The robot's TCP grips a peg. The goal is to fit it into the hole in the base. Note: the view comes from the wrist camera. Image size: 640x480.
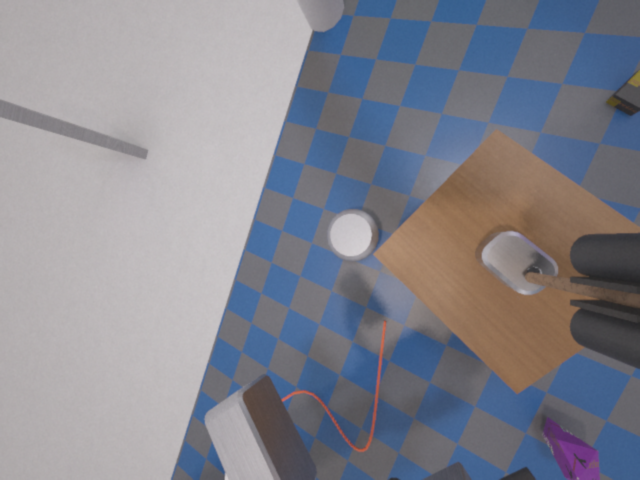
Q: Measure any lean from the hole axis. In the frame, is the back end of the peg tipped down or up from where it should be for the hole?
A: up
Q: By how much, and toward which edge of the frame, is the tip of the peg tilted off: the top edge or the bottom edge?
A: 4° toward the bottom edge
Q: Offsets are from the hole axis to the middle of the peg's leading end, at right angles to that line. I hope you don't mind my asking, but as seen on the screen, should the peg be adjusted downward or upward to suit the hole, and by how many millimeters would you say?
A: Upward, 2.5 mm
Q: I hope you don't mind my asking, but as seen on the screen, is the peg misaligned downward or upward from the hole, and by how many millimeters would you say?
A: Downward, 2.5 mm
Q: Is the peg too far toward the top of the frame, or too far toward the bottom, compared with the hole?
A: Too far toward the bottom
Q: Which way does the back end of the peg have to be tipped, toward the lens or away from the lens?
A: Toward the lens
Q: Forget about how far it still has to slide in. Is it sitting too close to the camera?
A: Yes
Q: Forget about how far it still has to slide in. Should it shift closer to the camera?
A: No
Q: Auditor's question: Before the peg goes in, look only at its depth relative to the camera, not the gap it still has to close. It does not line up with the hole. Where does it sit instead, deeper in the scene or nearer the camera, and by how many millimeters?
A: Nearer the camera, 2.0 mm
